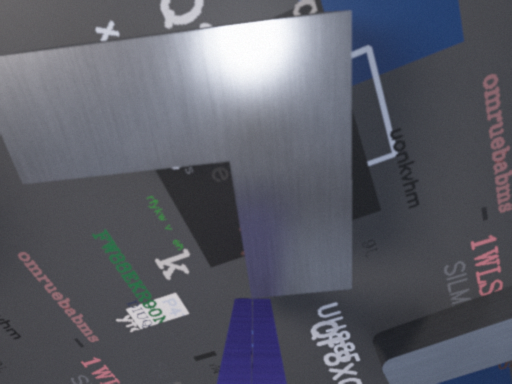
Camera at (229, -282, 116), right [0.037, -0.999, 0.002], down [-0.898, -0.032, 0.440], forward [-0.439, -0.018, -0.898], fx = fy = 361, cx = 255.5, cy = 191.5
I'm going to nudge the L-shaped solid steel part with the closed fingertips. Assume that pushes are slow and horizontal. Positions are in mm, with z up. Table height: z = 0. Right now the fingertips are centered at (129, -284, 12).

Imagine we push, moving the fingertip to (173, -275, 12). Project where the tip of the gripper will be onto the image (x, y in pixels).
(229, 204)

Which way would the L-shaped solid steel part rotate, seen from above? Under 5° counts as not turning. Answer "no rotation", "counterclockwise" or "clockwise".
no rotation
